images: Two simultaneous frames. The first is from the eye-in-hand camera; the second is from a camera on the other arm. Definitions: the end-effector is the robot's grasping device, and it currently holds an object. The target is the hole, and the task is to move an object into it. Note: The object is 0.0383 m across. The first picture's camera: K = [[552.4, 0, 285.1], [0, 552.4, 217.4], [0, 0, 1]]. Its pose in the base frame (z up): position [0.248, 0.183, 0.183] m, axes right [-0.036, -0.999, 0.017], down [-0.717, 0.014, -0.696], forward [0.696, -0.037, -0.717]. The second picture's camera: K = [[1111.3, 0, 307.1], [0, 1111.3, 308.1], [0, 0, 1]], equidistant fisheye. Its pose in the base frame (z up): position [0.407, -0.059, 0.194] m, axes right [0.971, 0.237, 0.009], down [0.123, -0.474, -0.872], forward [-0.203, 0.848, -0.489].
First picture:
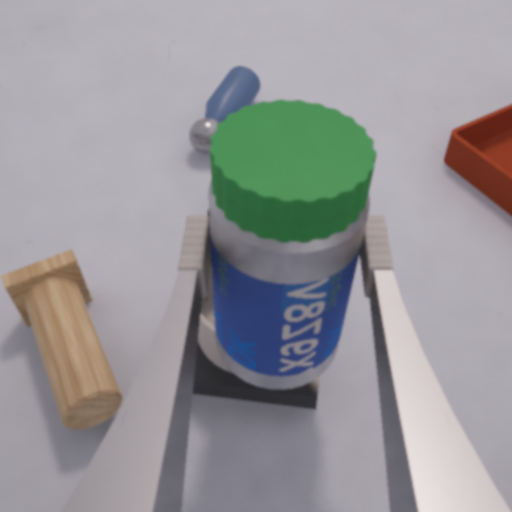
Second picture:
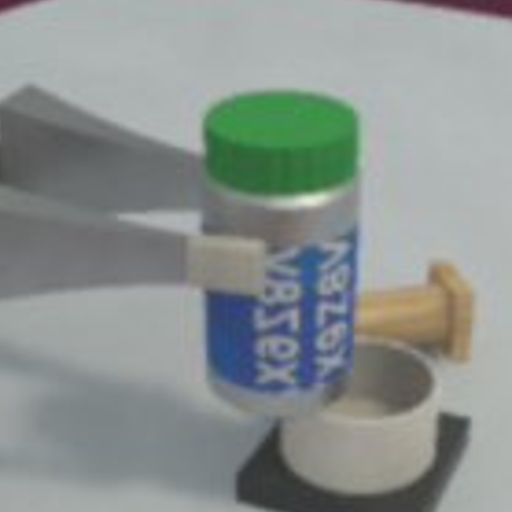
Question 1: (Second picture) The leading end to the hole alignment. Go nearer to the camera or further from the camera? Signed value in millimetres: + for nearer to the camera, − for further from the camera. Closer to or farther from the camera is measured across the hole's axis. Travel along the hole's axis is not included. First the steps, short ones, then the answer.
The second picture: leading end at x=279, y=378, hole at x=361, y=378
The first picture: leading end at x=277, y=336, hole at x=252, y=286
Let g be the gap along the axis, d the offset away from the second picture's camera, and s the offset to the right in the second picture
s ≈ -21.9 mm
In the second picture it looks -1.1 mm out along the axis: 0.84 g + 0.54 d + 0.02 s = -1.1
In the first picture it looks 7.0 mm across the axis (right is positive): -0.98 d - 0.18 s = 7.0
Solving: g = 1.2 mm, d = -3.1 mm
=> -3.1
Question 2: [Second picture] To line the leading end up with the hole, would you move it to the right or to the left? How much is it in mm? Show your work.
Leading end at x=279, y=378, hole at x=361, y=378
Gap along the axis ≈ 1.3 mm
Pushed straight in, it lands at x=279, y=382
Its miss has a component of 82.0 px to the left
Scale that way ≈ 3.75 px/mm
Offset = 82.0 / 3.75 = 21.9 mm
=> right, 21.9 mm
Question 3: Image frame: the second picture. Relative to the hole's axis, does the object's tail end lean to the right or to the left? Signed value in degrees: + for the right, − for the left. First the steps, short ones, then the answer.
Leading end at x=279, y=378
50 mm back along its center line: x=280, y=210
If it were straight, that would be at x=278, y=206
The difference has a component of 2.6 px to the right
At about 4.12 px/mm, that's 2.6 / 4.12 = 0.6 mm
Its tail end leans asin(0.6 / 50) = 1° that way, so its leading end points to the left
=> 1
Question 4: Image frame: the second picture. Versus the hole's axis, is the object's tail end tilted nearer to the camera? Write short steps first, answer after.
If it were straight, the object would be seen about 57° from end-on
It's seen about 54° from end-on
Its tail end leans 57 - 54 = 3° nearer to the camera, so its leading end points further from the camera
=> yes
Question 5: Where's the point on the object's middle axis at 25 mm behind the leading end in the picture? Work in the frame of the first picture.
x=281, y=286
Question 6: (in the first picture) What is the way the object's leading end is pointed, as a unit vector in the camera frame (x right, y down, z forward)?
[-0.06, 0.71, 0.70]
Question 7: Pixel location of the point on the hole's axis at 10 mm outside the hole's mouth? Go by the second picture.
x=362, y=346
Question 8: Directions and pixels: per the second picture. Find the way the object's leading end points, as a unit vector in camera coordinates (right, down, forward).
[-0.02, 0.85, 0.53]
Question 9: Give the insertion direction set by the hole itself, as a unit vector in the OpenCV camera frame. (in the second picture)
[-0.01, 0.87, 0.49]
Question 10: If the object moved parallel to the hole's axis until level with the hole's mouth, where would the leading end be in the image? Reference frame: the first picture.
x=277, y=338
